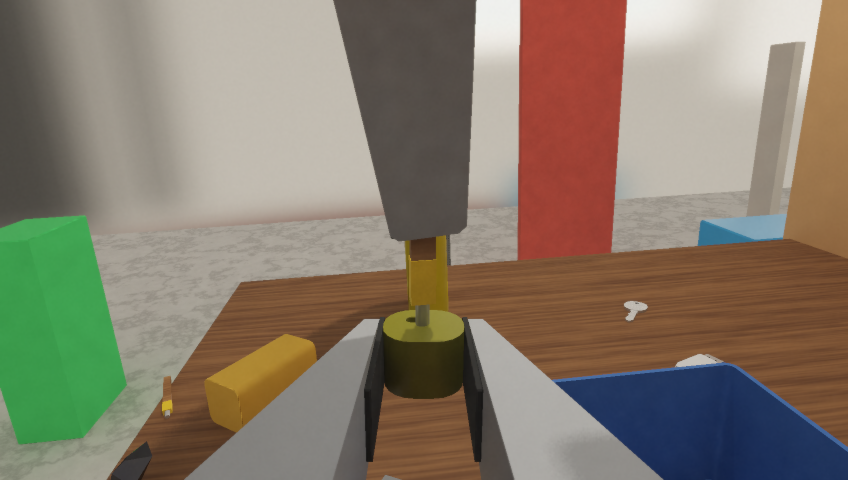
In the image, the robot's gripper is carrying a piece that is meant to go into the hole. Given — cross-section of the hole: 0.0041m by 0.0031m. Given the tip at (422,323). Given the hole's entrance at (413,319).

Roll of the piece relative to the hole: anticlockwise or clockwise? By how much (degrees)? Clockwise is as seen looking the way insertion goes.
Unclear from this view: probably between 18.0° clockwise and 16.0° anticlockwise. A closer look or another angle would help.
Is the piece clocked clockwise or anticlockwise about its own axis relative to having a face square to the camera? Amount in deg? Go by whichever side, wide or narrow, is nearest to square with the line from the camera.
Can't tell exactly from this view: somewhere between 1.0° clockwise and 33.0° anticlockwise. I'd look again from closer, or from another side.
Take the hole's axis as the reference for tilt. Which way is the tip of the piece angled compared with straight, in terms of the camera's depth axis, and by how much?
Away from the camera, 5.9°
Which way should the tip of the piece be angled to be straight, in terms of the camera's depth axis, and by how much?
Toward the camera, 5.9°
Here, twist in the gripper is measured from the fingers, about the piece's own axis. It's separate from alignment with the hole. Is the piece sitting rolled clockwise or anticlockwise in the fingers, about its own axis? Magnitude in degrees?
Hard to tell from this view: somewhere between 18.0° clockwise and 17.0° anticlockwise. A closer look or another angle would help.
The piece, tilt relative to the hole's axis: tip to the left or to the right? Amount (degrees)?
0.1° right
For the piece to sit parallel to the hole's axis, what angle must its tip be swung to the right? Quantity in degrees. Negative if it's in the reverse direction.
-0.1
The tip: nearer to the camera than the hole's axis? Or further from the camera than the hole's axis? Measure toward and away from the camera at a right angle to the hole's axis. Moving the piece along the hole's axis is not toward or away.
Nearer
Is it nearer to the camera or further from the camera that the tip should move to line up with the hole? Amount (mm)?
3.2 mm further
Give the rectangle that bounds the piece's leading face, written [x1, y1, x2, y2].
[415, 321, 429, 326]
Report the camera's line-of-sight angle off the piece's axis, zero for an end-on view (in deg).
57.4
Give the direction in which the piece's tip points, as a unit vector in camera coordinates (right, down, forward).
[0.00, 0.92, 0.38]
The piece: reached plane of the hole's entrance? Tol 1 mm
Yes
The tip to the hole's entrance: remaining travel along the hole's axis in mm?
0.3 mm
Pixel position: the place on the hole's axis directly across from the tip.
(413,318)
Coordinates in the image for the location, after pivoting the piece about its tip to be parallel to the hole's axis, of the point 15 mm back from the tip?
(422,270)
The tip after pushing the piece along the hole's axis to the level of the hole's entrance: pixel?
(422,324)
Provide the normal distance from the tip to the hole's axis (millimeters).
3.9
